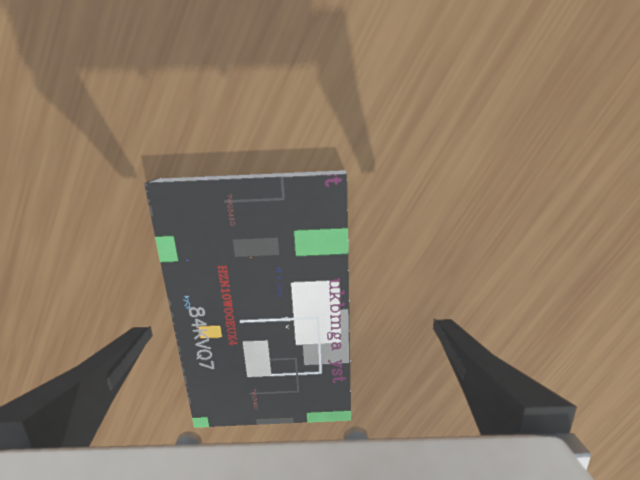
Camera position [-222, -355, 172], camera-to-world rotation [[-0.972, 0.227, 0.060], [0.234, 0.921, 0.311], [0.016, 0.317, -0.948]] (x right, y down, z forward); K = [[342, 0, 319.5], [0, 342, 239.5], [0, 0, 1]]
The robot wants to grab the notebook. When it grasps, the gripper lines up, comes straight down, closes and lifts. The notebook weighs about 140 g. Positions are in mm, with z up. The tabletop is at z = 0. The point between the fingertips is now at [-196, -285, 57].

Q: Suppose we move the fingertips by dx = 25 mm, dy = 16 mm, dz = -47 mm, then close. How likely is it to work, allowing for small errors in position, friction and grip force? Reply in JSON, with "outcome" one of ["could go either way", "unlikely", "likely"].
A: {"outcome": "could go either way"}

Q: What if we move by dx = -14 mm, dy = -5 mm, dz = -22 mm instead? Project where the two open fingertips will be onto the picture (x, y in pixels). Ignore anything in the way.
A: [200, 286] and [446, 280]

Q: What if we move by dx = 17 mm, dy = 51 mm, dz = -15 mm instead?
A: [174, 410] and [401, 404]

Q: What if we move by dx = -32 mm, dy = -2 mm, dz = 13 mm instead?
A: [221, 327] and [537, 319]

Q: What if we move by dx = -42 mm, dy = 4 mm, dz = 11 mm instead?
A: [255, 332] and [561, 324]
